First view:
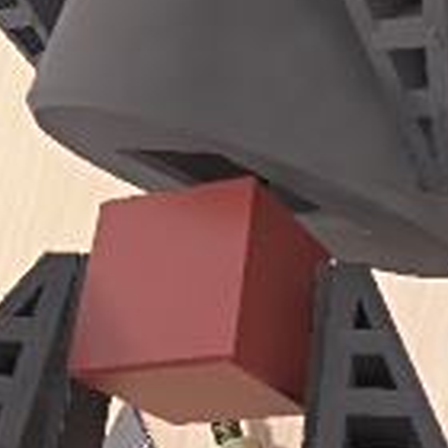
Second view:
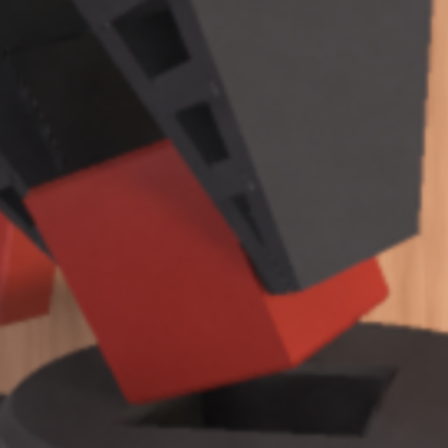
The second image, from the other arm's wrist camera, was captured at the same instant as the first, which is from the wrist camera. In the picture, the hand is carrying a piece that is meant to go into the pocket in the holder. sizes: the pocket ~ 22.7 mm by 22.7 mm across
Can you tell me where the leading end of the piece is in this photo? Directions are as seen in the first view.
(222, 224)
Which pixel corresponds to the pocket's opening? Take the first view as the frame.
(240, 190)
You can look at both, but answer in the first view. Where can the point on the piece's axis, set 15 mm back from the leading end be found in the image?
(207, 334)
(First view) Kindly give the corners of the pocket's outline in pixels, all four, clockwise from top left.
(121, 152), (220, 157), (359, 229), (256, 217)
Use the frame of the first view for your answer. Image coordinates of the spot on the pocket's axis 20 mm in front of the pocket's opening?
(185, 338)
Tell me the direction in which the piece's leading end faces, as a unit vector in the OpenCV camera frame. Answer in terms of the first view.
[0.02, -0.90, 0.44]
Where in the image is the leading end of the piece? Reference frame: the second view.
(268, 350)
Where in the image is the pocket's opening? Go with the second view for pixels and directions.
(270, 392)
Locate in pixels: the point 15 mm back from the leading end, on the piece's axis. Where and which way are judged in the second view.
(207, 216)
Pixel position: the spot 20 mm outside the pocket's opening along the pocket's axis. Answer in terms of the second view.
(263, 207)
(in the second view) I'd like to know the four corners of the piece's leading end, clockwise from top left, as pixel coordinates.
(140, 404), (248, 336), (385, 300), (293, 368)
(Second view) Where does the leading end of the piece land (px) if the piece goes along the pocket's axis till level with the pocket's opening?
(269, 394)
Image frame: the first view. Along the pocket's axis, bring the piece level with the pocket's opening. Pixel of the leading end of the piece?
(236, 188)
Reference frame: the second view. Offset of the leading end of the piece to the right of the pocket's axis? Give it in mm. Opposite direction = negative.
0
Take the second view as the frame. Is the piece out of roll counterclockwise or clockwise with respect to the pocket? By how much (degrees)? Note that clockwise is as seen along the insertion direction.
20° clockwise
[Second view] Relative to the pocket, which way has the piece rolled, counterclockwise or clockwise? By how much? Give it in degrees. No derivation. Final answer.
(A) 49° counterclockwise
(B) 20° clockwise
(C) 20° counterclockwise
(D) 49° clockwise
B
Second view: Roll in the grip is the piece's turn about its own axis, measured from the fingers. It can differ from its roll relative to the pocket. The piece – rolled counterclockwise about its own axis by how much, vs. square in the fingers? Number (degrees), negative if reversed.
21
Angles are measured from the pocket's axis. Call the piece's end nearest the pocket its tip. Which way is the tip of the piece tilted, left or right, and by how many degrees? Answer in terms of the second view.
Right, 21 degrees
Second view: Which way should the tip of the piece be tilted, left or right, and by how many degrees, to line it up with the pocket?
Left, 21 degrees
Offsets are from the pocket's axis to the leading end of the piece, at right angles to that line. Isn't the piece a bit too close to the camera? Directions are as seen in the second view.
Yes
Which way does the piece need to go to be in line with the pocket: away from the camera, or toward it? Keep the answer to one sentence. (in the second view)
It needs to go away from the camera.
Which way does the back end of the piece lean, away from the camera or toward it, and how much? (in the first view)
Toward the camera, 19 degrees.
